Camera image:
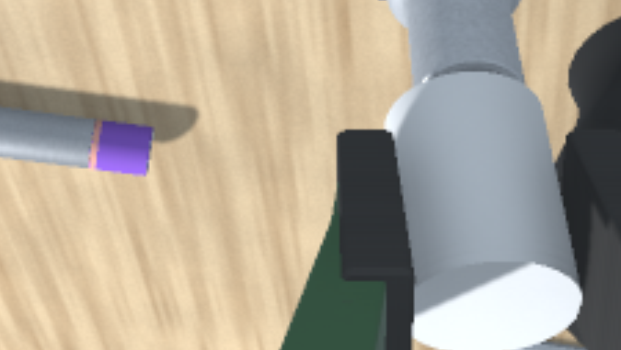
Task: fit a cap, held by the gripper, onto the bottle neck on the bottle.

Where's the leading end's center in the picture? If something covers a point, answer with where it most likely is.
(463, 122)
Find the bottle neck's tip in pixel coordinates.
(470, 100)
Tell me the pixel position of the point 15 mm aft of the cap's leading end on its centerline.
(476, 212)
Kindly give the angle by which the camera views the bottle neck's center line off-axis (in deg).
45.9 deg
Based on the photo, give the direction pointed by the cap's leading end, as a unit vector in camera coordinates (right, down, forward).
[-0.02, -0.73, 0.68]
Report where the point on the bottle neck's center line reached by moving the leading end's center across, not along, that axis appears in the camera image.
(474, 123)
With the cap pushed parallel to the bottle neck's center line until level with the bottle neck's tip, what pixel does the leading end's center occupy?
(460, 99)
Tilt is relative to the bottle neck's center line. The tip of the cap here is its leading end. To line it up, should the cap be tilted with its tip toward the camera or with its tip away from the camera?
Tilt it 4.4° with its tip away from the camera.
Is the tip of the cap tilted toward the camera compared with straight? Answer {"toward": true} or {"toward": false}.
{"toward": true}
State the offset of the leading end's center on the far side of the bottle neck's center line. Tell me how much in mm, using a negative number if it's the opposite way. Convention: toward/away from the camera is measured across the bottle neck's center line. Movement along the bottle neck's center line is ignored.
-0.5
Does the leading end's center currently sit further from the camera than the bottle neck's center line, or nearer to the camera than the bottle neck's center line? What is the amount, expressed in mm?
Nearer, 0.5 mm
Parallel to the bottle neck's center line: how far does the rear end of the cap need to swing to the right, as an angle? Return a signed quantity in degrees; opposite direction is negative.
-0.5
